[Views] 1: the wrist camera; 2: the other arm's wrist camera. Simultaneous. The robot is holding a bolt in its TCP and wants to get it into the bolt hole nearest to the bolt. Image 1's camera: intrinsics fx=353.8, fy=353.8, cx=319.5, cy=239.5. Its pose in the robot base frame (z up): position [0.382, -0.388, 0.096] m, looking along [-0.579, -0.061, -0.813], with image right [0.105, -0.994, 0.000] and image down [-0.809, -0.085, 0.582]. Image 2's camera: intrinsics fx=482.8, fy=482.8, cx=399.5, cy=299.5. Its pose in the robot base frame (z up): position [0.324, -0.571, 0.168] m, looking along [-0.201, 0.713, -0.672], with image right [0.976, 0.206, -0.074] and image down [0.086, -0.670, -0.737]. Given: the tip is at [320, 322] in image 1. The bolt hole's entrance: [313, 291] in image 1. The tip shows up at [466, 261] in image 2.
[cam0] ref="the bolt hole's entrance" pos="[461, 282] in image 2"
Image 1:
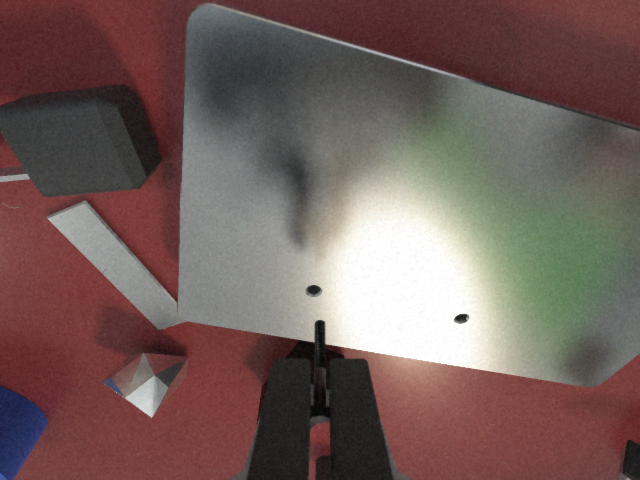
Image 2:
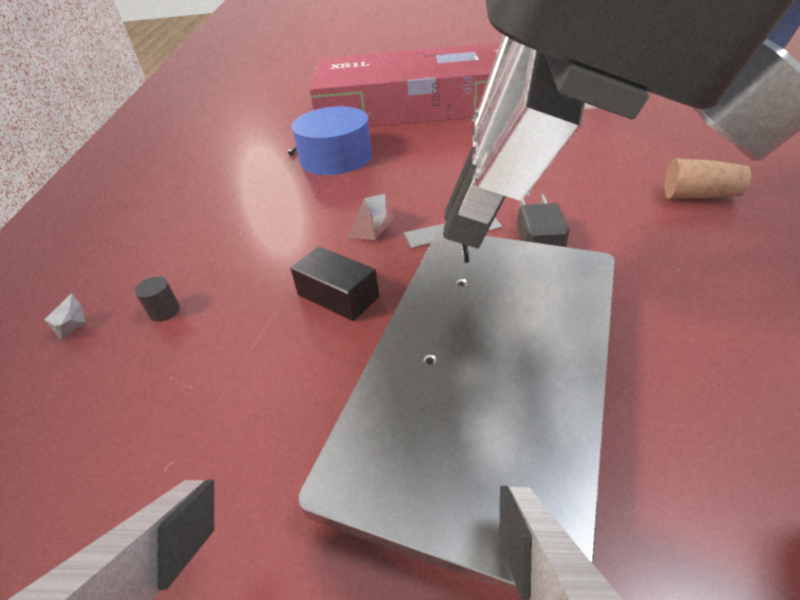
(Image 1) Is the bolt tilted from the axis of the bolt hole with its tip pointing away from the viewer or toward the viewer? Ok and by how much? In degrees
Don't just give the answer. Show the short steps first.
If it were straight, the bolt would be seen about 49° from end-on
It's seen about 56° from end-on
Its tail end leans 56 - 49 = 7° away from the viewer, so its tip points toward the viewer
So: toward, 7 degrees

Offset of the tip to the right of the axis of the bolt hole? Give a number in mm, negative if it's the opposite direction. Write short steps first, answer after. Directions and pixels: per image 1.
Tip at [320, 322], bolt hole at [313, 291]
Gap along the axis ≈ 14.5 mm
Pushed straight in, it lands at [320, 286]
Its miss has a component of 6.2 px to the right
Scale that way ≈ 3.24 px/mm
Offset = 6.2 / 3.24 = 1.9 mm
So: 1.9

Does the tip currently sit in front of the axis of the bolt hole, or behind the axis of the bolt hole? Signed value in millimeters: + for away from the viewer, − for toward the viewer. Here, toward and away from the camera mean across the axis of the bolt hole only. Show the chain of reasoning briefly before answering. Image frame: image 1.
Image 1: tip at [320, 322], bolt hole at [313, 291]
Image 2: tip at [466, 261], bolt hole at [461, 282]
Let g be the gap along the axis, d the offset away from image 1's camera, and s the offset to the right in image 1
s ≈ 1.9 mm
In image 1 it looks 8.5 mm out along the axis: 0.69 g + 0.72 d - 0.01 s = 8.5
In image 2 it looks 2.0 mm across the axis (right is positive): -1.0 d - 0.01 s = 2.0
Solving: g = 14.5 mm, d = -2.0 mm
So: -2.0
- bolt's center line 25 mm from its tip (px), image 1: [319, 418]
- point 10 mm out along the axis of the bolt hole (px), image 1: [313, 315]
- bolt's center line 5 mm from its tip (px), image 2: [465, 252]
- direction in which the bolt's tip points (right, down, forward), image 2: [0.19, 0.74, 0.65]
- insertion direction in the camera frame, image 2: [0.07, 0.74, 0.67]
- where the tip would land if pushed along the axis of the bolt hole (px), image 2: [466, 285]
